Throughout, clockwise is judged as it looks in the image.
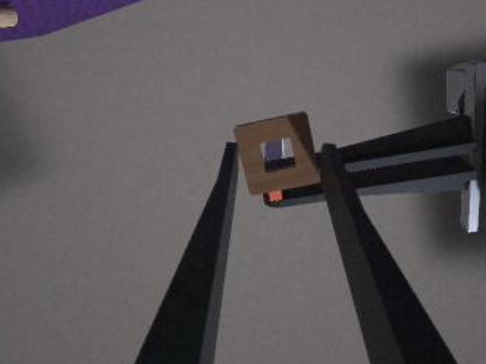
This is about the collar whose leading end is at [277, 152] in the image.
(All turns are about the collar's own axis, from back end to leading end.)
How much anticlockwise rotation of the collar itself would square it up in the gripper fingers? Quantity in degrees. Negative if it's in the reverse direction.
-14
